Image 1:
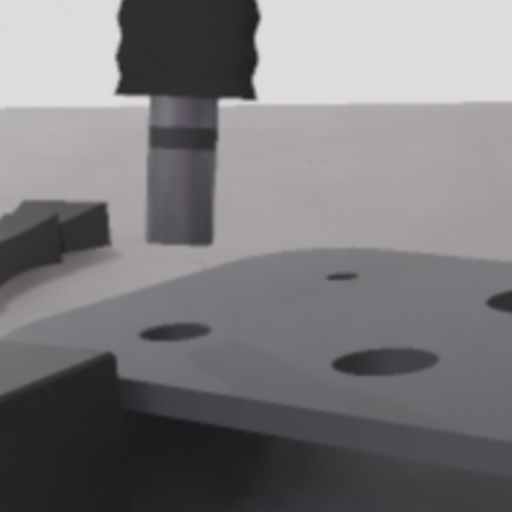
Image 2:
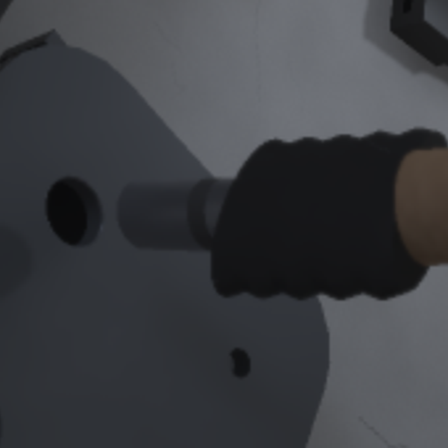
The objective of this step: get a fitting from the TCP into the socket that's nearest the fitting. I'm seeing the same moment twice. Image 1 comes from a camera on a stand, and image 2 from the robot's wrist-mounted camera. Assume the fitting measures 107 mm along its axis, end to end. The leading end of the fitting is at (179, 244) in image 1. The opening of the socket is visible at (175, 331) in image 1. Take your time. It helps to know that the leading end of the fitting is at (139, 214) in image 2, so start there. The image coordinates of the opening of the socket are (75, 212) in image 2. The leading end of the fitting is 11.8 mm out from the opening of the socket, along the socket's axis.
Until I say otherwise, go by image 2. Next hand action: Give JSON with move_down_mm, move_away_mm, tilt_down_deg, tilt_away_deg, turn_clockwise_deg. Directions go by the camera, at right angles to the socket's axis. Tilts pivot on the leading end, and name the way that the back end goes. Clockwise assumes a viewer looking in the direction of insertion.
{"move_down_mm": -1.9, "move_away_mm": -2.8, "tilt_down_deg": -8, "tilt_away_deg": -8, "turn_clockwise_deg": 0}
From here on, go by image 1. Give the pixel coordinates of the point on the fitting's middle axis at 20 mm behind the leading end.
(184, 99)
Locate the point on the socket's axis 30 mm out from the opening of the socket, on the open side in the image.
(156, 118)
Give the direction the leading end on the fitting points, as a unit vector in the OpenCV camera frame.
[-0.05, 0.99, 0.13]
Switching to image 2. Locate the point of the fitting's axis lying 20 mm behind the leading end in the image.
(251, 214)
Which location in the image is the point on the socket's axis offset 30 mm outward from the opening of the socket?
(204, 186)
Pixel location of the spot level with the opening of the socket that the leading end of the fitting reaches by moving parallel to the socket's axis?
(93, 222)
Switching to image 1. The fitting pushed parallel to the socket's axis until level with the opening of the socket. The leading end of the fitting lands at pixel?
(186, 326)
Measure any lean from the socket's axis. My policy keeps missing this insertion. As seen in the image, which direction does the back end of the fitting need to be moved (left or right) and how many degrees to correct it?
Left, 7 degrees
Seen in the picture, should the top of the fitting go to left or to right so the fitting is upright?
left
